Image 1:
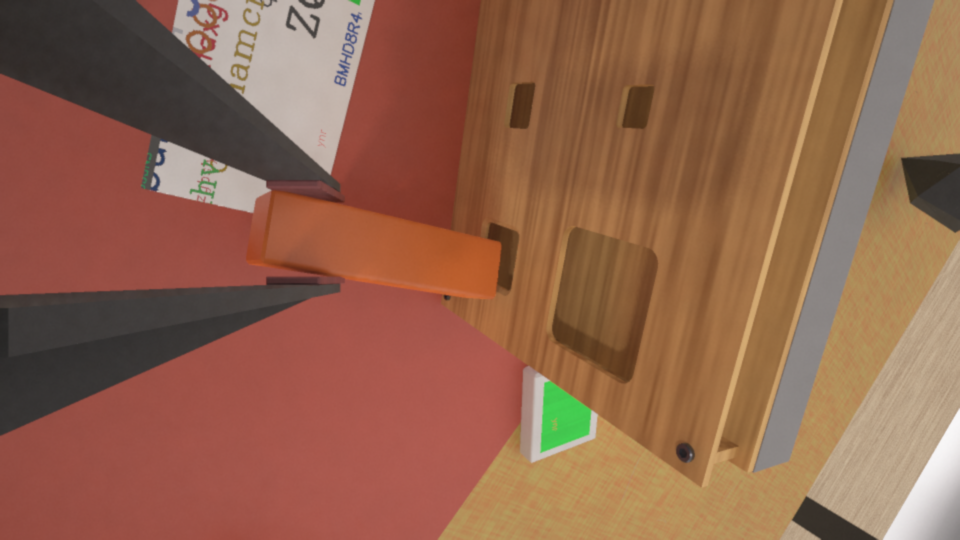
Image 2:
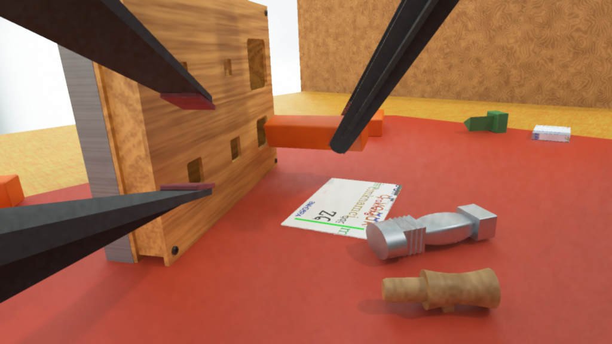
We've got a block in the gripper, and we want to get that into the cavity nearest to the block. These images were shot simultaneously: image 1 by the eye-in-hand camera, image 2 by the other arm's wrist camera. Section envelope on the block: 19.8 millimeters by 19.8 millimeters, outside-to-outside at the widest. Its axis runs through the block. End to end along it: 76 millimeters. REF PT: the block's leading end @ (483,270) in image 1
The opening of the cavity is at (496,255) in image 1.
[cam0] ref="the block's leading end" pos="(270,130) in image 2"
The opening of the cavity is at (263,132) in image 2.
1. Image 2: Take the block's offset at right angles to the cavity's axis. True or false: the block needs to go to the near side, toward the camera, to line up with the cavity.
True
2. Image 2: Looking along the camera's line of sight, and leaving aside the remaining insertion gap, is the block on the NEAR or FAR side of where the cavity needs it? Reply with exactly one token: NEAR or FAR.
FAR
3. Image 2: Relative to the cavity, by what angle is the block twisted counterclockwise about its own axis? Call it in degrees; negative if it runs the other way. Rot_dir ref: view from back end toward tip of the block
+16
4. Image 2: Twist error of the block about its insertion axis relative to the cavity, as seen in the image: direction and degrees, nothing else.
counterclockwise 16°
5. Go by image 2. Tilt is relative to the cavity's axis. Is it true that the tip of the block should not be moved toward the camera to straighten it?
No
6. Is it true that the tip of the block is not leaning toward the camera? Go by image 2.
Yes
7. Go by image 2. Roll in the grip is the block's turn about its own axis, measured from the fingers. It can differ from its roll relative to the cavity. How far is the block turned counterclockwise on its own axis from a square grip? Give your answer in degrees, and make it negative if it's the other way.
0
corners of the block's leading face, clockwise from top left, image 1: (471,246), (501,244), (495,297), (465,295)
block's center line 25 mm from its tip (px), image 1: (421,259)
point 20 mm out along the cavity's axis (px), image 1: (446,254)
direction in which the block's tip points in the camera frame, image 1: [0.81, 0.15, 0.56]
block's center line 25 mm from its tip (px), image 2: (299,131)
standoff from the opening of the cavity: 4.6 mm
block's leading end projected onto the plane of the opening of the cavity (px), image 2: (265,130)
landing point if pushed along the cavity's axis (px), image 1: (494,271)
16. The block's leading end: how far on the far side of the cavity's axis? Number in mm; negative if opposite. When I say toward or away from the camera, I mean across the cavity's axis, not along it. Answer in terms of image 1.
+1.1
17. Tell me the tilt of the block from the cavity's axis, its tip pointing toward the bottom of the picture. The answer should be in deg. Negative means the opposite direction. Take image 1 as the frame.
+9
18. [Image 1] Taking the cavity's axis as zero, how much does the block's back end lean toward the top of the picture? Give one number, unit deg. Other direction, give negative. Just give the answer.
+9
